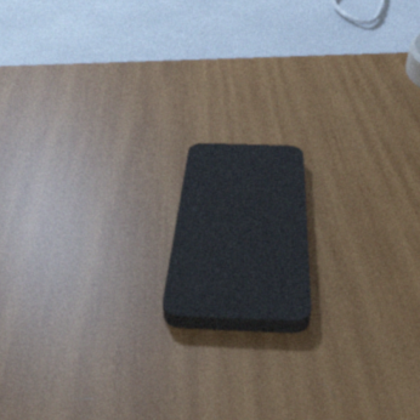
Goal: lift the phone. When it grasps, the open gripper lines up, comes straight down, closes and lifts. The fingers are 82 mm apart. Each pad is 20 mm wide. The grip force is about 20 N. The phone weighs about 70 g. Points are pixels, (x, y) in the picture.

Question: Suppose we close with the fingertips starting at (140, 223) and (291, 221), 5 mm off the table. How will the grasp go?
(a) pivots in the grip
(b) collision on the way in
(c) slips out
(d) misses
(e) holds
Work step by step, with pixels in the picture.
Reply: Way in: a finger hits the phone at (292, 205).
Answer: b
